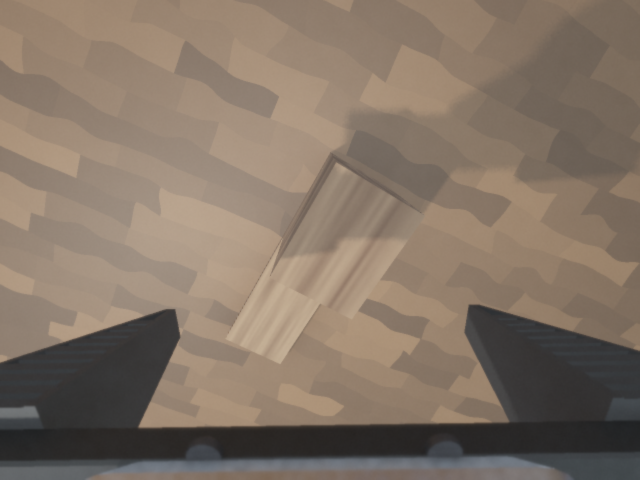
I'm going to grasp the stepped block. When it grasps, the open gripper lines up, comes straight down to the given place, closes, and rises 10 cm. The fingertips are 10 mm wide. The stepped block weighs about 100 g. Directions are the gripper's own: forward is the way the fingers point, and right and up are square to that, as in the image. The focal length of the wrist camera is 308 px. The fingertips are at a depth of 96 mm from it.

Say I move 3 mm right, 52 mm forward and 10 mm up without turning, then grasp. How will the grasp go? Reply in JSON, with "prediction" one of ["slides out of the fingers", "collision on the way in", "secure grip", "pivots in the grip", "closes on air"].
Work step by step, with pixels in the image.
Open fingertips: (229, 238) and (424, 235)
Their height above the table: 44 mm
Way in: clear.
The fingers overlap it by 19 mm from their tips.
Width at the pads: 56 mm
Once gripped, the pads press on it about 10° from head-on.
Weight: about 100 g
Center of mass: (326, 243), 10 mm horizontally from the middle of where it's gripped
The pads can hold that.
Answer: {"prediction": "secure grip"}
